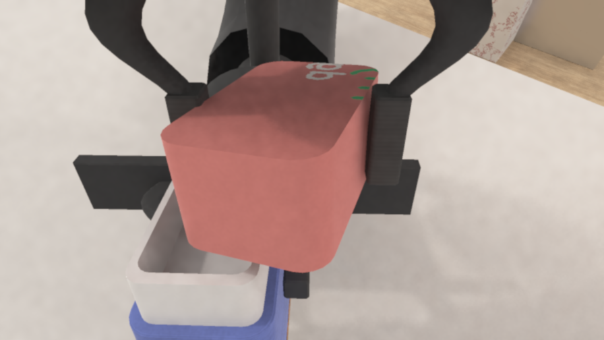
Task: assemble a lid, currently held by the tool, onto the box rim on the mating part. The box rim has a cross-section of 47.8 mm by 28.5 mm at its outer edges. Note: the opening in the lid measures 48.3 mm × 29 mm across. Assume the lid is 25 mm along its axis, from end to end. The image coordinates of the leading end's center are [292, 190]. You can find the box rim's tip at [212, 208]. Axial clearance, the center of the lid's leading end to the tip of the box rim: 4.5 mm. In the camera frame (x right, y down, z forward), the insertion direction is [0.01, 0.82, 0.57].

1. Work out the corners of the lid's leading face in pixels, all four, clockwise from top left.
[273, 137], [378, 150], [325, 280], [174, 245]
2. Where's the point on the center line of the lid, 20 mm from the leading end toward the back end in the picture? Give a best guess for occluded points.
[287, 116]
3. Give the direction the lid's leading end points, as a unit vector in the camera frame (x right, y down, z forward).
[0.05, 0.86, 0.51]
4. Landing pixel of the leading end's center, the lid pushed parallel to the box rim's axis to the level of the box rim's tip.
[293, 204]
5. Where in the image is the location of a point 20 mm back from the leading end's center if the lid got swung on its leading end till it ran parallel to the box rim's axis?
[290, 118]
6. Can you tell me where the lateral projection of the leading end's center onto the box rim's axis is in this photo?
[210, 194]
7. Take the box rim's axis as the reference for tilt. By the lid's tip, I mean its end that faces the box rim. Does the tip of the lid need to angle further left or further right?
Further left
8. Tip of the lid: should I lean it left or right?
Left.
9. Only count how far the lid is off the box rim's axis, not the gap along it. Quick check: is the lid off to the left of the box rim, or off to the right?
It's off to the right.
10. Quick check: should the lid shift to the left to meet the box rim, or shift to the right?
It should shift to the left.
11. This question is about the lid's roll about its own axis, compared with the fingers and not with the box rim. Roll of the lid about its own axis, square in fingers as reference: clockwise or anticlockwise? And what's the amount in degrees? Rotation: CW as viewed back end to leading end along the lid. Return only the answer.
Clockwise, 18°
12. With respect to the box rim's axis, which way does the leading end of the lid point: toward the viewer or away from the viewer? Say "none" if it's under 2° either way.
Toward
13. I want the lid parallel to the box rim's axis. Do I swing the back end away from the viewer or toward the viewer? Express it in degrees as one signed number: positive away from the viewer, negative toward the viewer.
-4
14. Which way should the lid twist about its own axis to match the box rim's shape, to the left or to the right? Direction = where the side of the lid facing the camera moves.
Right
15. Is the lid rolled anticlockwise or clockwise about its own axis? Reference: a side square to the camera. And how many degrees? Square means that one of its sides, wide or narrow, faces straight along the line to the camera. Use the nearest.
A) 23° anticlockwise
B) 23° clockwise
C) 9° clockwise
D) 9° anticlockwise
B
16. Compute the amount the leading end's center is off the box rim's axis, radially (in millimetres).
20 mm
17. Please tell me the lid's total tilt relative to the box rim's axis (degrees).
4°
